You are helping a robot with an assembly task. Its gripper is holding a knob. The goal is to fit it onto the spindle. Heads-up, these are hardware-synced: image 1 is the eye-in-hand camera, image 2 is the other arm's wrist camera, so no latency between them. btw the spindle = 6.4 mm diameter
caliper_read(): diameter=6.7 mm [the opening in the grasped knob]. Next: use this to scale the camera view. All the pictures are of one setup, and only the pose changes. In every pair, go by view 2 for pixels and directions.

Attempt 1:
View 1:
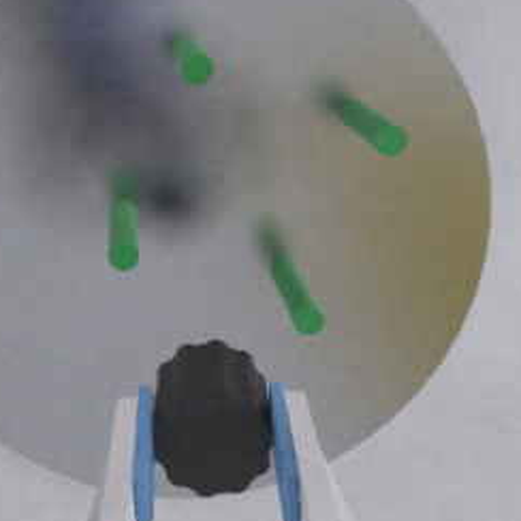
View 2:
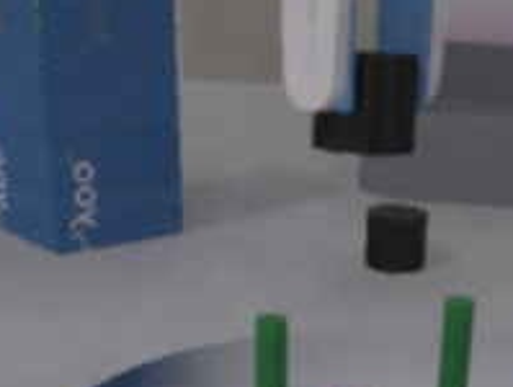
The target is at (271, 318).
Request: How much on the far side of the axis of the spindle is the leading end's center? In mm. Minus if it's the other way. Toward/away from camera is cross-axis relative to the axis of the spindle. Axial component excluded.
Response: 16.6
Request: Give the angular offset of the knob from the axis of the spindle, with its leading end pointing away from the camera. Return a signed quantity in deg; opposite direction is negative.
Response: -5
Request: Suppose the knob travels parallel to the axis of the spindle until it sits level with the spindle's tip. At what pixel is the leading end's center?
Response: (356, 294)

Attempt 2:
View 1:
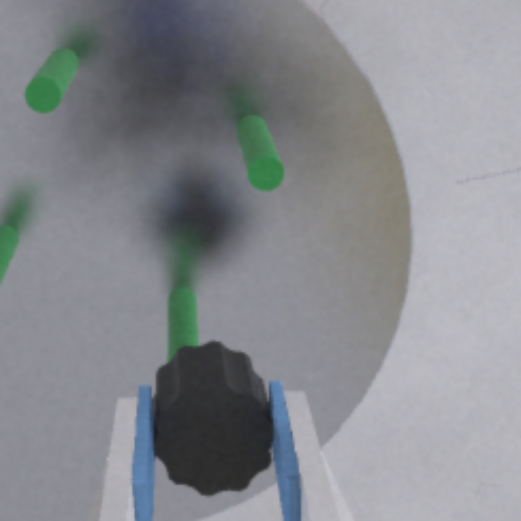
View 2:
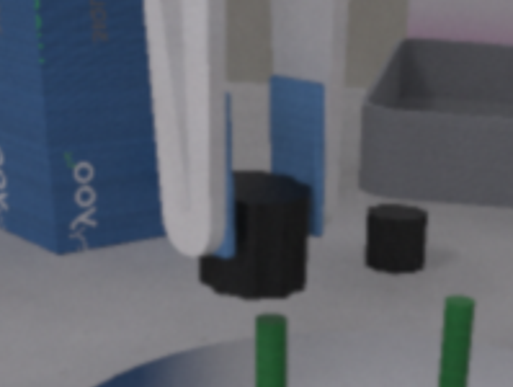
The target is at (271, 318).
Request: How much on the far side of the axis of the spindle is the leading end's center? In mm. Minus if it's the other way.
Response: -2.8
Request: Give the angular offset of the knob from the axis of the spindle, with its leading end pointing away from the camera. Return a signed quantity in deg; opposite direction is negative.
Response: 4
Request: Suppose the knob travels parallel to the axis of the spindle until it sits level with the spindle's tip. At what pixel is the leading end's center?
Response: (253, 323)

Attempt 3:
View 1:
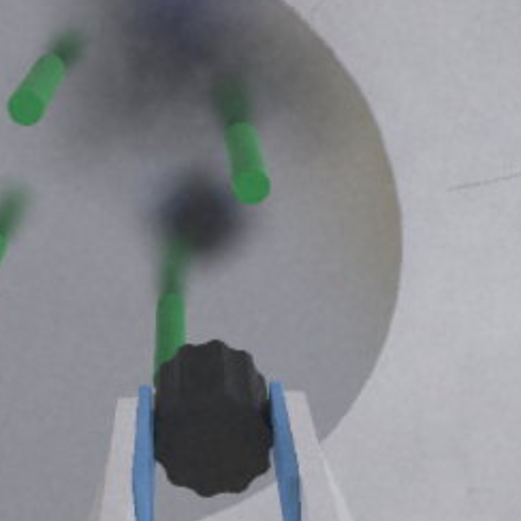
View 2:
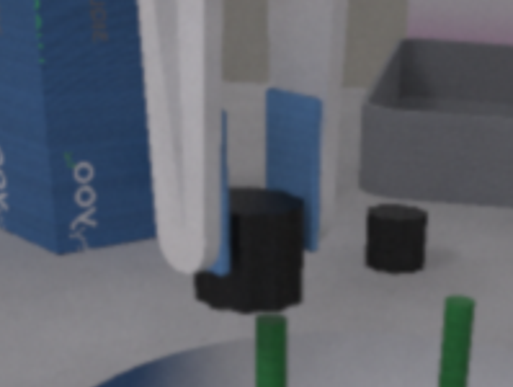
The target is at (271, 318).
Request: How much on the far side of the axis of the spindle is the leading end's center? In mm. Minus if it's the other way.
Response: -6.6
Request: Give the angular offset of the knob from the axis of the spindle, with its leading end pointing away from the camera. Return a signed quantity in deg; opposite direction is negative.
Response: 0
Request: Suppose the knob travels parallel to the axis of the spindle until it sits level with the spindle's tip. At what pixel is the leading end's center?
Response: (249, 330)

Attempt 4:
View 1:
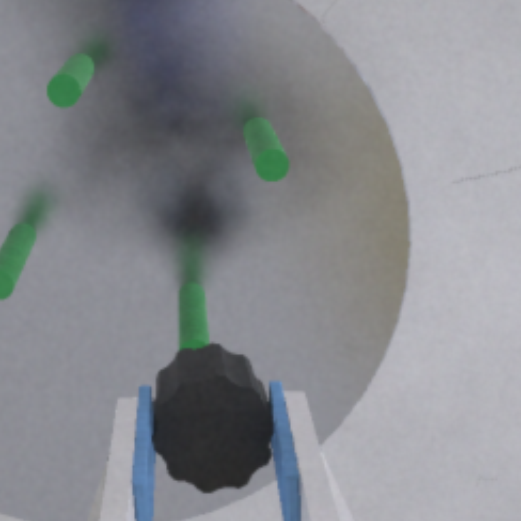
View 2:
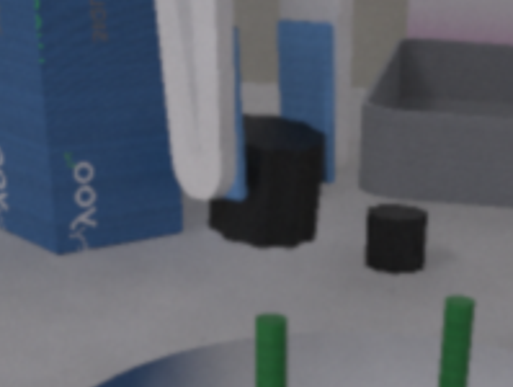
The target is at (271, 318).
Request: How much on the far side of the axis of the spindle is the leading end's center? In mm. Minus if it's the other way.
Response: -1.4
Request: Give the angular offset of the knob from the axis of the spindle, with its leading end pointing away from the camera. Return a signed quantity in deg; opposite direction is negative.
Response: 6
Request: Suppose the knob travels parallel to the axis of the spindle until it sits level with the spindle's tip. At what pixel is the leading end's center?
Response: (263, 320)

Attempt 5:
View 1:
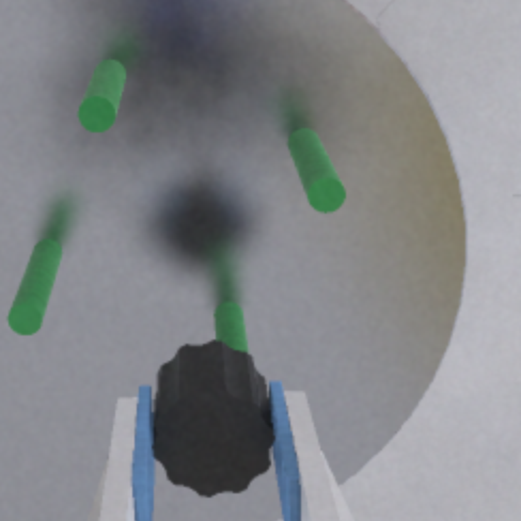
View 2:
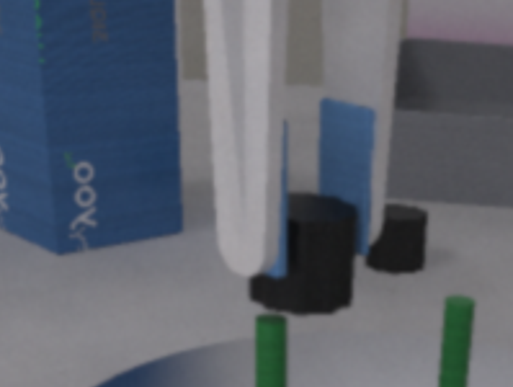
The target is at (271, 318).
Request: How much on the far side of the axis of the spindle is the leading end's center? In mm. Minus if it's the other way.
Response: 1.3
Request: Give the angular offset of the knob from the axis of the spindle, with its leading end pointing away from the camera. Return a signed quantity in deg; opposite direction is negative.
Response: 1
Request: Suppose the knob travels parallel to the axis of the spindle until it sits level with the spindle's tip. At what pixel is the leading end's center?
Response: (300, 317)

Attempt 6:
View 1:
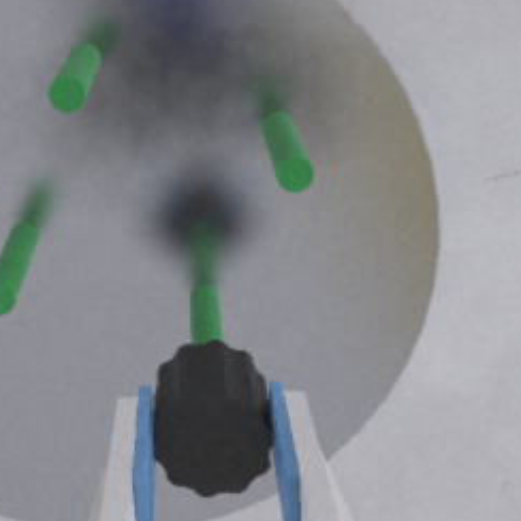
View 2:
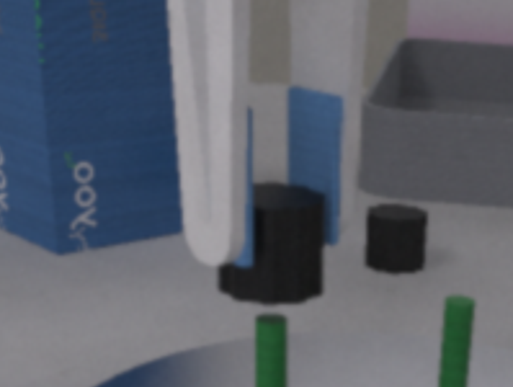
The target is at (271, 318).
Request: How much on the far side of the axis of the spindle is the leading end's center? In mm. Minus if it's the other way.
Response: 0.0
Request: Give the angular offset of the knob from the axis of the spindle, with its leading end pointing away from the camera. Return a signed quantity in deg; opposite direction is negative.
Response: 0
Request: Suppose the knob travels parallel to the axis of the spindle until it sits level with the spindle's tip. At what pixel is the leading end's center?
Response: (271, 318)
